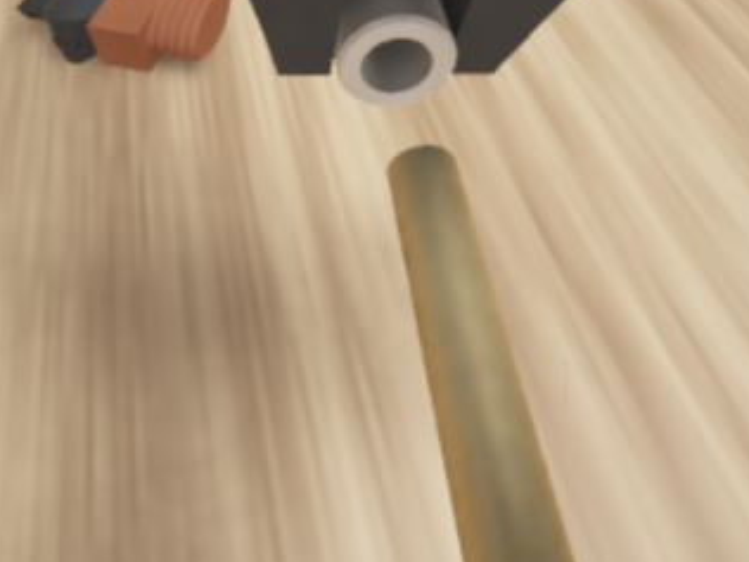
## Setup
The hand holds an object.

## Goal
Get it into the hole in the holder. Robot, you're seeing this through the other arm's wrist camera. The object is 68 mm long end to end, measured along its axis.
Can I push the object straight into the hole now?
Yes. It's lined up and straight, so push it straight in.
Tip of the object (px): (421, 168)
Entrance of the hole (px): (396, 66)
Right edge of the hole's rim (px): (432, 57)
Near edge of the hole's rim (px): (389, 39)
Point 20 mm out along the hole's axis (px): (447, 275)
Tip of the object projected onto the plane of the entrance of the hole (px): (396, 66)
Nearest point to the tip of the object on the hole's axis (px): (421, 168)
